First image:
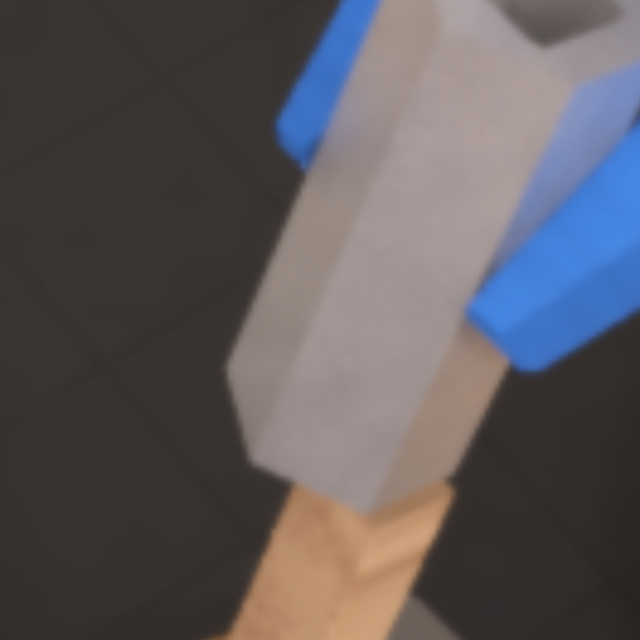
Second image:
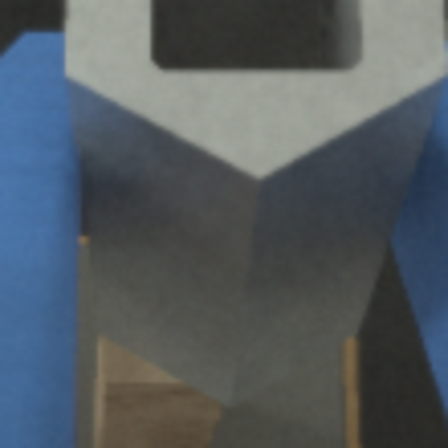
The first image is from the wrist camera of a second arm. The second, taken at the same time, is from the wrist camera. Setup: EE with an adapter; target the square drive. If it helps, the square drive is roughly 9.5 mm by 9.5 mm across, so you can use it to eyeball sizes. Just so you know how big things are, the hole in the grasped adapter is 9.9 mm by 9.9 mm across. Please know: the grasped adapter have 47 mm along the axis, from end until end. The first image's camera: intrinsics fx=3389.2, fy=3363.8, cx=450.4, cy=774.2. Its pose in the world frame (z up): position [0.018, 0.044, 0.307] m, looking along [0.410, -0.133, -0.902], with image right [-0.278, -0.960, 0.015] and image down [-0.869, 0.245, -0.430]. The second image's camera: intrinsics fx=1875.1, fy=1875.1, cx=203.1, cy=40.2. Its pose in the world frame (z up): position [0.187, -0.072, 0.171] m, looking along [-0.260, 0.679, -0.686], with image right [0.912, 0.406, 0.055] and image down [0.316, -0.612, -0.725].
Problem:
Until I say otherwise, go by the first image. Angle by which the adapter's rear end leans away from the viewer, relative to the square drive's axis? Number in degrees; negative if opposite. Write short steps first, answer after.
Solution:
Leading end at (338, 423)
30 mm back along its center line: (461, 158)
If it were straight, that would be at (459, 142)
The difference has a component of 13.0 px toward the viewer
At about 7.49 px/mm, that's 13.0 / 7.49 = 1.7 mm
Its rear end leans asin(1.7 / 30) = 3° that way, so its leading end points away from the viewer
Final answer: -3
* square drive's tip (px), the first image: (380, 473)
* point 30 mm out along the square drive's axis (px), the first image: (503, 199)
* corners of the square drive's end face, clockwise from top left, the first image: (303, 454), (381, 420), (457, 493), (380, 528)
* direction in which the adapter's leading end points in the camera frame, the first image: [-0.33, 0.60, 0.73]
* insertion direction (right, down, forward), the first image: [-0.33, 0.64, 0.69]
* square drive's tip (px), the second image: (169, 316)
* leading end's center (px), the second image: (227, 264)
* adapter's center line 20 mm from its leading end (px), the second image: (236, 167)
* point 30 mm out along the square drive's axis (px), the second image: (195, 193)
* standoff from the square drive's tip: 3.5 mm
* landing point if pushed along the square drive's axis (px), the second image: (224, 276)
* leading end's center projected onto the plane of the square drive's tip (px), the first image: (325, 454)
